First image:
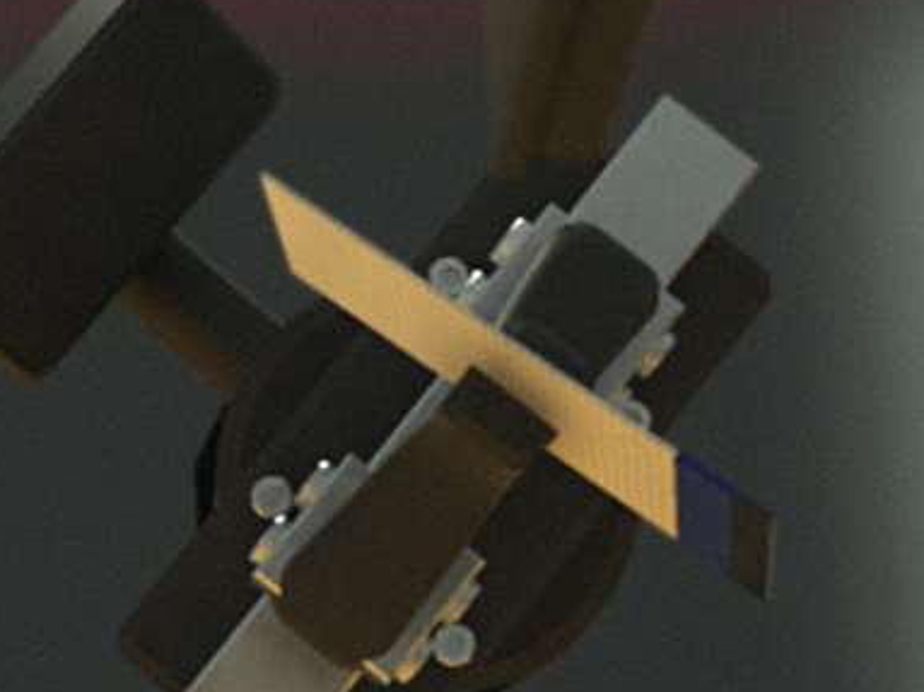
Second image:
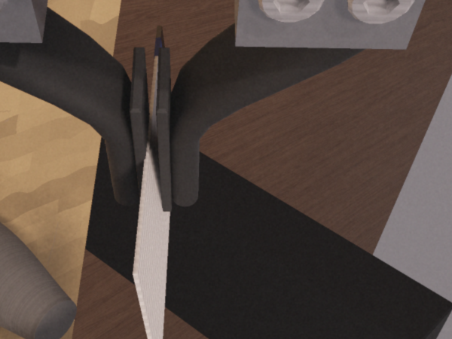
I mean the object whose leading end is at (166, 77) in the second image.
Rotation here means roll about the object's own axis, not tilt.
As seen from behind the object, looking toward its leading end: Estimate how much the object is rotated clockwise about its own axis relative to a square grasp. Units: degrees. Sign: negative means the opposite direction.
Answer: -6
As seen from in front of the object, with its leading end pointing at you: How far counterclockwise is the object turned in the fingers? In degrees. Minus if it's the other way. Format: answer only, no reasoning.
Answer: -6
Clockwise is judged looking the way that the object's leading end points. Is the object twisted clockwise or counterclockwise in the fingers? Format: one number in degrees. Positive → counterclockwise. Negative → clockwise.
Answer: 6
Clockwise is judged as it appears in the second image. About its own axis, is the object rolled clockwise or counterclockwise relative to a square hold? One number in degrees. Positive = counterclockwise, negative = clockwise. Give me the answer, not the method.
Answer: 6
